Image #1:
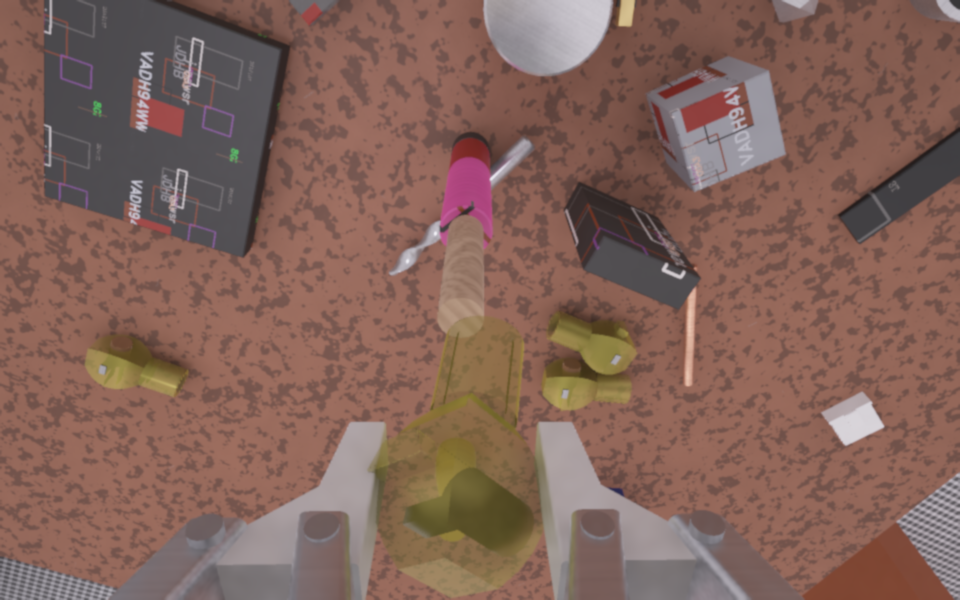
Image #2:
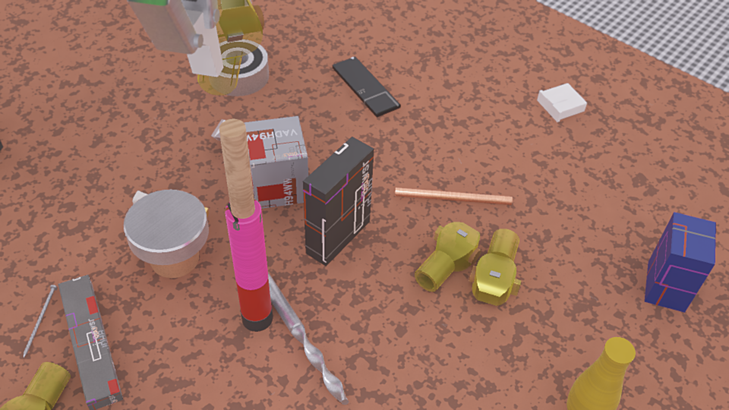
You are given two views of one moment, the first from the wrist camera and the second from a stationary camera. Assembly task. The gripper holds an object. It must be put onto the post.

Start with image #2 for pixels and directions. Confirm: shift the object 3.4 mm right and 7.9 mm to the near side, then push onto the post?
No. Tilt the object's rear end 10° left and 12° to the far side, pivoting on its leading end. Then make that move, and push it straight on.
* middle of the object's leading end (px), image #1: [485, 342]
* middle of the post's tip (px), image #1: [460, 318]
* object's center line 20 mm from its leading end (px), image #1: [472, 423]
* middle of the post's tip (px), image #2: [232, 128]
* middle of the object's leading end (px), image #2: [217, 80]
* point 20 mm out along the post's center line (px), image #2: [227, 92]
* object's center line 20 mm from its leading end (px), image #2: [222, 48]
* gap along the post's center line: 20.3 mm
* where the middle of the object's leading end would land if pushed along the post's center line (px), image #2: [222, 116]
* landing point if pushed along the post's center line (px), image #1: [484, 294]
